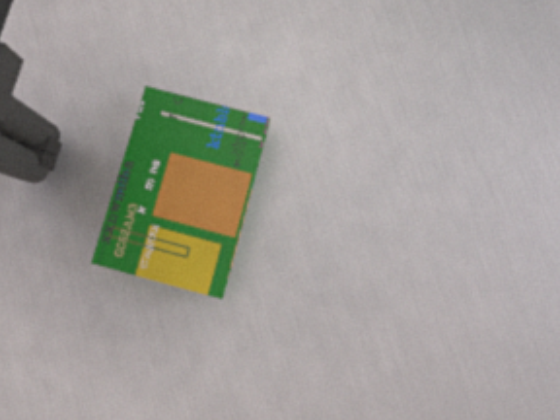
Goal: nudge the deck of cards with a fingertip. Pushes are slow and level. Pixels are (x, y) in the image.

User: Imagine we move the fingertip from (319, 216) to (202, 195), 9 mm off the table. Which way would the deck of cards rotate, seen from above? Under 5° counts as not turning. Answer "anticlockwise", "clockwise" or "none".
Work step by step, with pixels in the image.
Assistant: In the image, it goes mostly left.
The center of mass is at (184, 191).
The push's line passes through the center of mass.
Pushing left, through the center of mass, slides it with almost no turn.
Answer: none
